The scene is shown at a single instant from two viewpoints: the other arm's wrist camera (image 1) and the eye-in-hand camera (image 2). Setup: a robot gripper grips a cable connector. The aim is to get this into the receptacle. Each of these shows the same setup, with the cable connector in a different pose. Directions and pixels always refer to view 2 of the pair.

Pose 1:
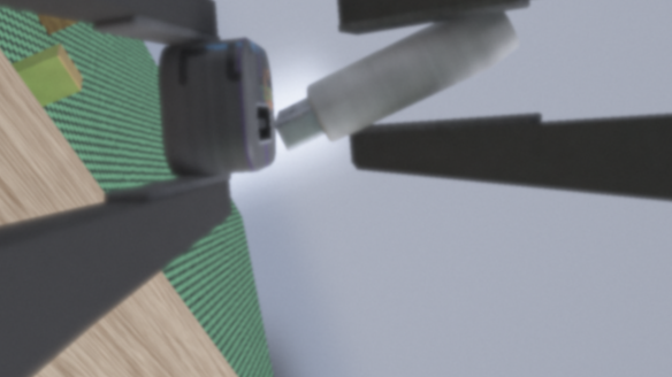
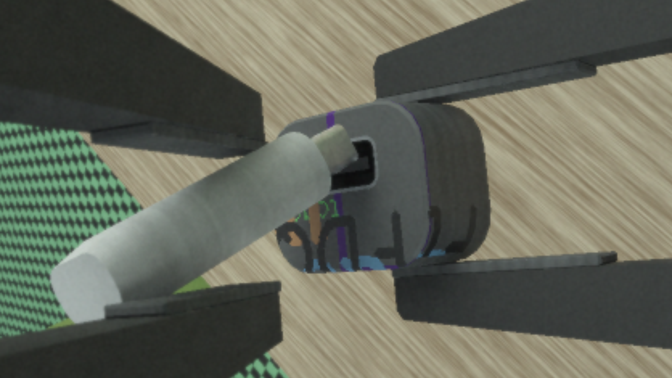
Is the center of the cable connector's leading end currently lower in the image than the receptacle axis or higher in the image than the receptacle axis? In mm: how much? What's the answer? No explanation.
Higher, 2 mm
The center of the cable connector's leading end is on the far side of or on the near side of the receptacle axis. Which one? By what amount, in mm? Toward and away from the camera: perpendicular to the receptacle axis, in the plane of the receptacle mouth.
0 mm
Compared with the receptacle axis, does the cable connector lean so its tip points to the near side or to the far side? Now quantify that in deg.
Far side, 2°
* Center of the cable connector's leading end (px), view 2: [317, 156]
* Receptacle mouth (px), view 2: [334, 167]
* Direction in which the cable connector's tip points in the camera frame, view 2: [0.66, -0.39, 0.64]

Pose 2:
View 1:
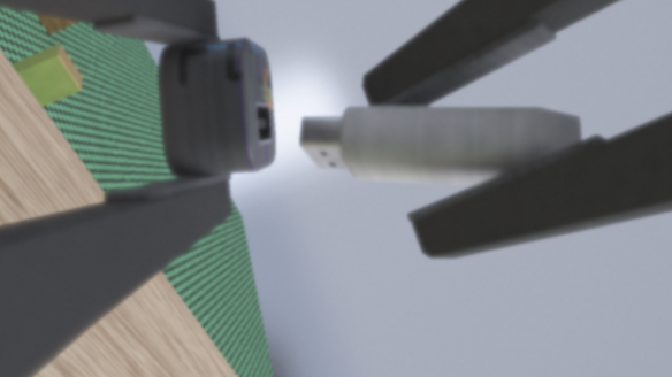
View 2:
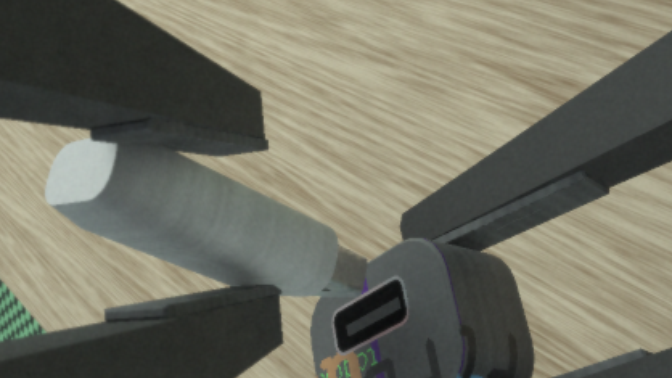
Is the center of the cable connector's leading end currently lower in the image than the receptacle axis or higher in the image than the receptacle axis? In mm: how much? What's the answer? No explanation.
Higher, 5 mm
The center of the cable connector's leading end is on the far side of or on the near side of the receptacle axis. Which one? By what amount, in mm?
Far side, 1 mm
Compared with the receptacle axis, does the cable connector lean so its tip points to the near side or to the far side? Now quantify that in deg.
Far side, 7°
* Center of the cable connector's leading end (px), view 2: [327, 277]
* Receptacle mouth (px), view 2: [368, 316]
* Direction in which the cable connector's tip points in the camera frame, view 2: [0.71, 0.34, 0.62]

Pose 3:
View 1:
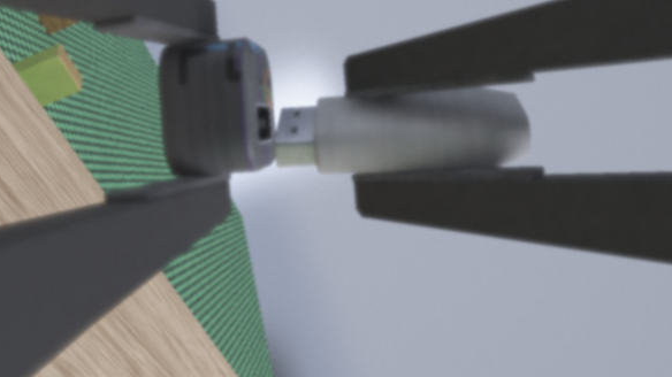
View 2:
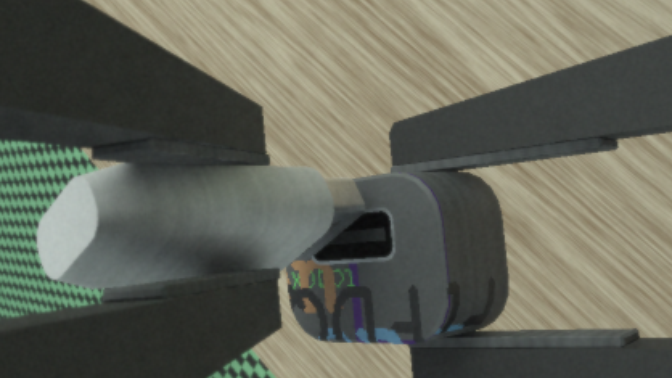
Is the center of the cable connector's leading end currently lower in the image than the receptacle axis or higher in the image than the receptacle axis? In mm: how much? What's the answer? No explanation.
Higher, 3 mm
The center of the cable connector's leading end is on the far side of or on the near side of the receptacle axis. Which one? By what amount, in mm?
Far side, 2 mm
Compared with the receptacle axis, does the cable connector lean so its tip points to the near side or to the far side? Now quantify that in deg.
0°
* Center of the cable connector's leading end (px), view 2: [328, 220]
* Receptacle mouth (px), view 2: [349, 237]
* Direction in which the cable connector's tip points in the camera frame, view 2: [0.74, -0.01, 0.67]
